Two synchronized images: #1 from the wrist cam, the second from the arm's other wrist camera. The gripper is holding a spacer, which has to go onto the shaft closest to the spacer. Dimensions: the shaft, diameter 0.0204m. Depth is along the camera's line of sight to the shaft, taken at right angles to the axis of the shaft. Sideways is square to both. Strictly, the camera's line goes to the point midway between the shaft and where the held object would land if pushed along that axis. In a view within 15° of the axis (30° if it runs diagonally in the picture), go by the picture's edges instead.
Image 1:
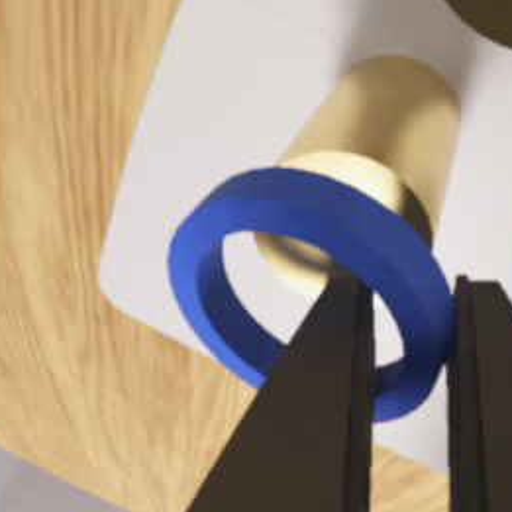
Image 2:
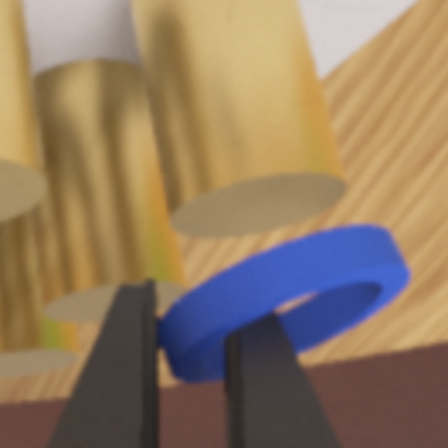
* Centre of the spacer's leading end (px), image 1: [317, 290]
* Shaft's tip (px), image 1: [339, 236]
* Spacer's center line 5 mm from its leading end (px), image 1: [294, 325]
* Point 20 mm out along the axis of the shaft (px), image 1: [283, 368]
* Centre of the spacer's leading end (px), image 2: [274, 287]
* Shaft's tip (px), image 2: [259, 207]
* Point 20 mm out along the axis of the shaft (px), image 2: [296, 379]
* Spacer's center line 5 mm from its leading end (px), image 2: [292, 327]
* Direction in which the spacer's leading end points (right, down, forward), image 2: [-0.35, -0.75, 0.55]
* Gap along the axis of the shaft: 9.4 mm
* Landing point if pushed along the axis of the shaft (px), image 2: [257, 208]
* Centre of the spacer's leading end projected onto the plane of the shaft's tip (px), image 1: [341, 236]
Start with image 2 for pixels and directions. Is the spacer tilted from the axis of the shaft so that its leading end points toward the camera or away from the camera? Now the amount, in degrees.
Away, 3°
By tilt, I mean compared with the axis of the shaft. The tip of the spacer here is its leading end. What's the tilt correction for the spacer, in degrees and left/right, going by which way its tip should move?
11° right
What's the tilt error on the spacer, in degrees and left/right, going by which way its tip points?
11° left
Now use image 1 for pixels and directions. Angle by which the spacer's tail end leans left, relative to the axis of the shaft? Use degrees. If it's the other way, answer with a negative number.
8
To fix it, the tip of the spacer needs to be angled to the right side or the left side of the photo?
It needs to be angled to the left side.
